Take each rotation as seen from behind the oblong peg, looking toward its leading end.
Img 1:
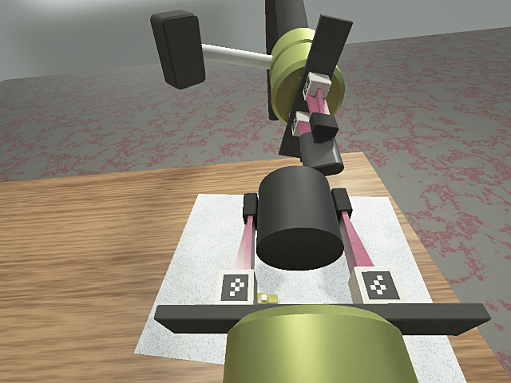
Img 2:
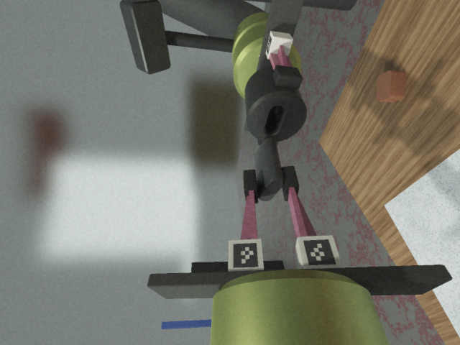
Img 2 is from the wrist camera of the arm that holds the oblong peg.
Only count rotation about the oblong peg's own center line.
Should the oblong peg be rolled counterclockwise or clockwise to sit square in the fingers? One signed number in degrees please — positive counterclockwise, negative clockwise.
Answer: 27
